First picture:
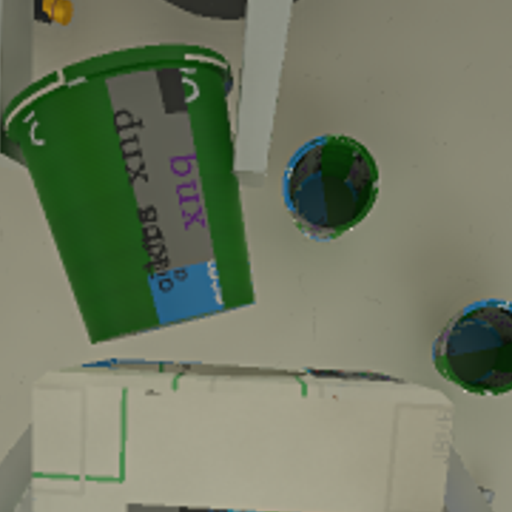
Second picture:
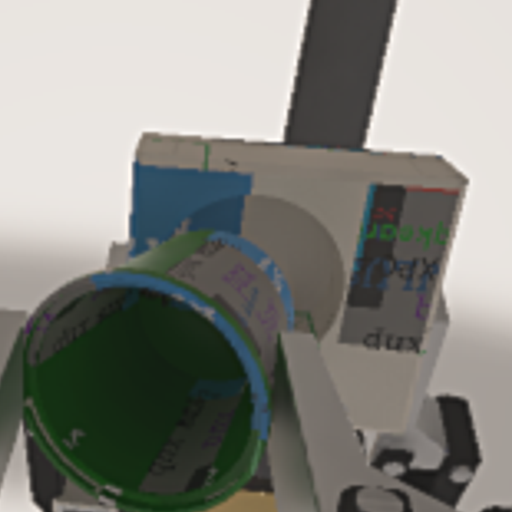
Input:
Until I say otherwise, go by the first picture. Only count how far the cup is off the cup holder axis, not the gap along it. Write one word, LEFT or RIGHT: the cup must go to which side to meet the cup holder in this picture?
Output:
RIGHT

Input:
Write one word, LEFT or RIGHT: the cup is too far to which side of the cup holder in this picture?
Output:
LEFT

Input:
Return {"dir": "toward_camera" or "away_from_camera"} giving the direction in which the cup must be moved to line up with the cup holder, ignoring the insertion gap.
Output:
{"dir": "away_from_camera"}

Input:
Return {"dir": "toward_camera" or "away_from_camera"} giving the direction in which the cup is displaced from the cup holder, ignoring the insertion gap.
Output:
{"dir": "toward_camera"}

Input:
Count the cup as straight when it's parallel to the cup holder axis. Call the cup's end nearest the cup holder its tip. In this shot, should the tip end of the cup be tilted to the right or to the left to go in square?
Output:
It should be tilted to the left.

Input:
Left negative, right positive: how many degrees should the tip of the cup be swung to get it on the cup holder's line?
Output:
-17°

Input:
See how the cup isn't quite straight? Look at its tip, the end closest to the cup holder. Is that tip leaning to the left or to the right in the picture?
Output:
Right
